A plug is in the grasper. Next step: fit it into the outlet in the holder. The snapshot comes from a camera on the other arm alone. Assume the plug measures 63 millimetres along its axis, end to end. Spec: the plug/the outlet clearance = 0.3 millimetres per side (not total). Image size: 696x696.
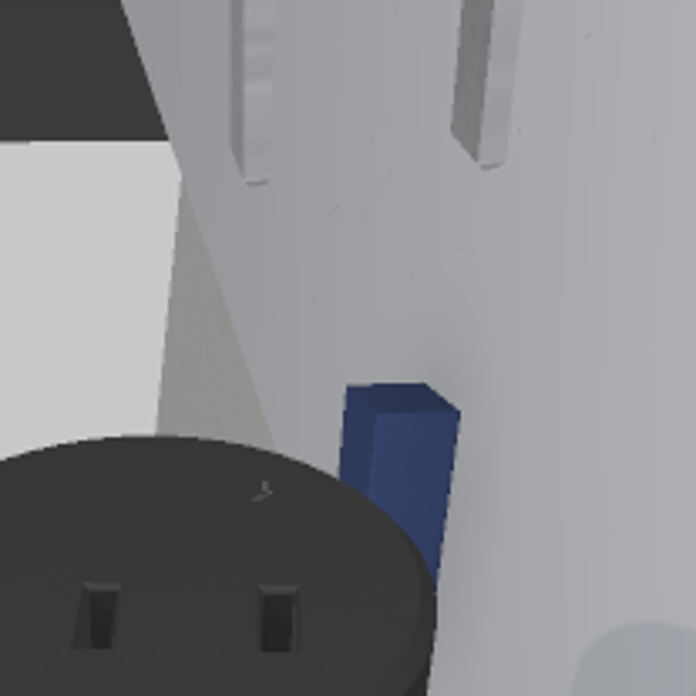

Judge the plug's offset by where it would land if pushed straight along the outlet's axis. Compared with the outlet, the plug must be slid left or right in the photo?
Left
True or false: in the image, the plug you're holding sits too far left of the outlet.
False
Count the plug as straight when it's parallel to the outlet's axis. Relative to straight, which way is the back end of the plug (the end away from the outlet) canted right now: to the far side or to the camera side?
Far side
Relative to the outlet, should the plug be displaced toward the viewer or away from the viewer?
Toward the viewer
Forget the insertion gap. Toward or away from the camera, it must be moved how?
Toward the camera
